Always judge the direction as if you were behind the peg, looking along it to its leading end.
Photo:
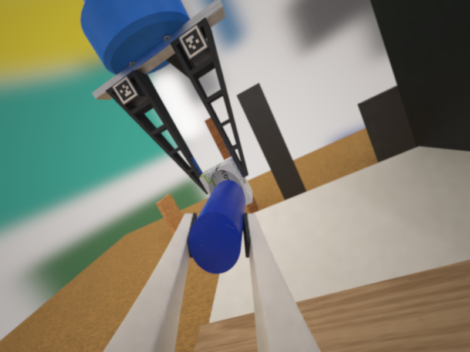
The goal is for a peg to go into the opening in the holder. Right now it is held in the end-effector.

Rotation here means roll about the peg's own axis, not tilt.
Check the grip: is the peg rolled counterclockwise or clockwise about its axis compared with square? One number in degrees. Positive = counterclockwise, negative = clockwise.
-2
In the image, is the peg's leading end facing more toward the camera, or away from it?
away
